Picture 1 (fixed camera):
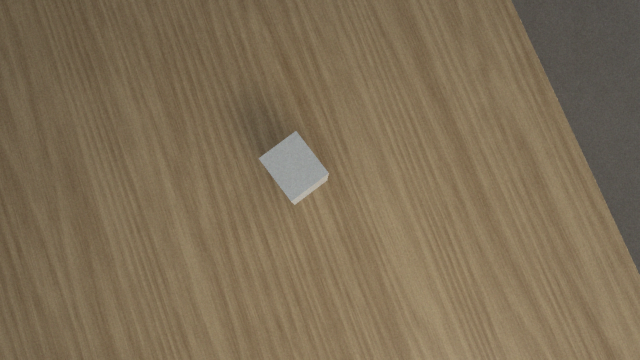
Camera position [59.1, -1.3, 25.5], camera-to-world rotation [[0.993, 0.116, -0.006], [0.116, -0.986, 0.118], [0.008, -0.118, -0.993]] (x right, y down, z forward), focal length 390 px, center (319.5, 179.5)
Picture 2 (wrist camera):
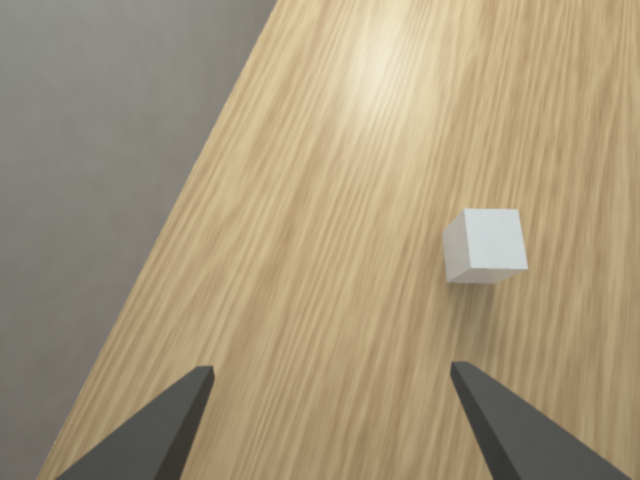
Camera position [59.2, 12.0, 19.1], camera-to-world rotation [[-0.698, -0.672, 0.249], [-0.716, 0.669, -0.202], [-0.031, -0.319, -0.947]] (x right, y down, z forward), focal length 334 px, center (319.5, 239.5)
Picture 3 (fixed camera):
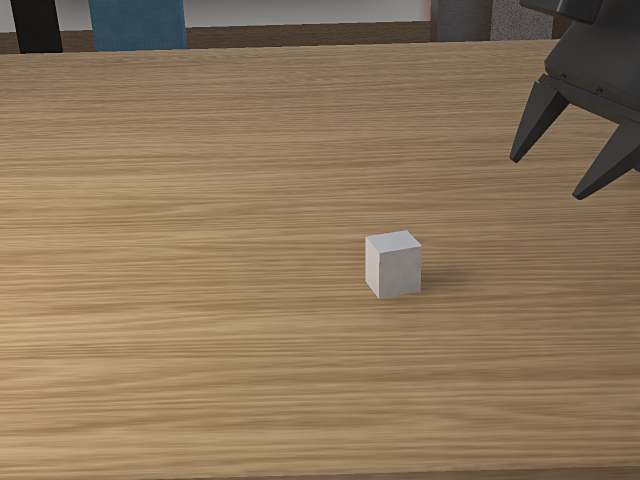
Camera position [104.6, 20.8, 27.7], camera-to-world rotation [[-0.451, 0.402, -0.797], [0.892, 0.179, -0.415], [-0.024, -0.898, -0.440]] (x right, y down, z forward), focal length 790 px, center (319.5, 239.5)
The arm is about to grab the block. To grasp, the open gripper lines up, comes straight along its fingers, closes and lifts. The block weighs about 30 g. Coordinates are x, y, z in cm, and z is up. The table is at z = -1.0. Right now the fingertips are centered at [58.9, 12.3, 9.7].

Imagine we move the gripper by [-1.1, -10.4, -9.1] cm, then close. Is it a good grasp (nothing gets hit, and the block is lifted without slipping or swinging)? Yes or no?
Yes

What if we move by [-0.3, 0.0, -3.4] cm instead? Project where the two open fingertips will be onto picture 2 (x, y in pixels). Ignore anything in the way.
[250, 372] and [425, 369]

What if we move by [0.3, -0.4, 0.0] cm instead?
[218, 353] and [451, 349]

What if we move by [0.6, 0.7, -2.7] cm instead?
[212, 368] and [394, 365]

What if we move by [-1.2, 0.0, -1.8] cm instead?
[259, 399] and [462, 396]

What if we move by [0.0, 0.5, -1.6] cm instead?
[218, 381] and [421, 377]

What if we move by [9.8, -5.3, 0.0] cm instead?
[160, 60] and [328, 53]

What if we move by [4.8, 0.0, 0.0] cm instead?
[114, 247] and [320, 242]

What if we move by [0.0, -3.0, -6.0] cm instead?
[309, 314] and [448, 311]
